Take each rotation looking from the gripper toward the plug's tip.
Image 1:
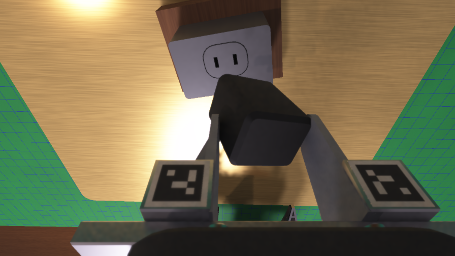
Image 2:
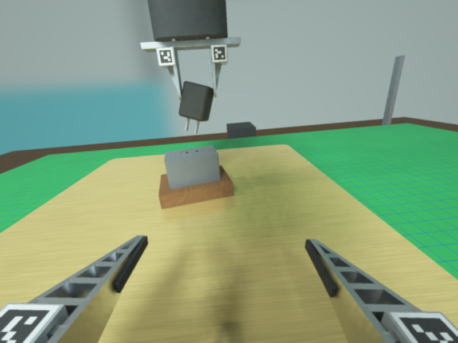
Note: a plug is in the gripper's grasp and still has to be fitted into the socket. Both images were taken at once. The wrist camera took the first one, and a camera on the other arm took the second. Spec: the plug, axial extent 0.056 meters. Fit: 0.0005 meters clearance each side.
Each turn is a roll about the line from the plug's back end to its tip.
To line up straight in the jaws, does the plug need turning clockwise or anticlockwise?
anticlockwise
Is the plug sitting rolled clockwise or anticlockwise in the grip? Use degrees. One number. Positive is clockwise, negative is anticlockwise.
18
